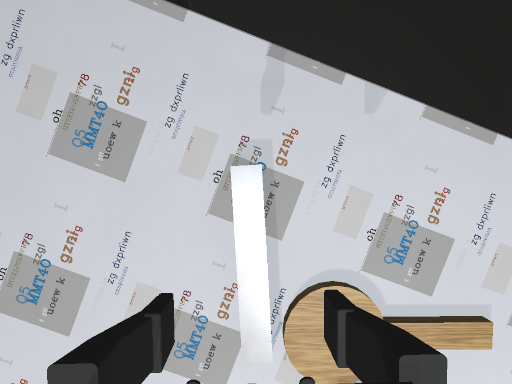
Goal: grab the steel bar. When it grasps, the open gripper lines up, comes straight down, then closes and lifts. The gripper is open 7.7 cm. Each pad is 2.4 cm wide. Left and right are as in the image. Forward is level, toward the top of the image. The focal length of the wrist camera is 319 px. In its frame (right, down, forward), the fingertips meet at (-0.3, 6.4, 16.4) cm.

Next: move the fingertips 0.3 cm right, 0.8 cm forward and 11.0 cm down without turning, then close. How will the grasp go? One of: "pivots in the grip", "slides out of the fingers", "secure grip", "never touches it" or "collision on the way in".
never touches it

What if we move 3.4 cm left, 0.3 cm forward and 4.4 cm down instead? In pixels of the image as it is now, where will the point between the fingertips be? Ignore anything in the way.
(196, 283)

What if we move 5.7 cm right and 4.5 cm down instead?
(336, 285)

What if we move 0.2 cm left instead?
(246, 316)

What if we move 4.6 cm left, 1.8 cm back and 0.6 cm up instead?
(156, 358)
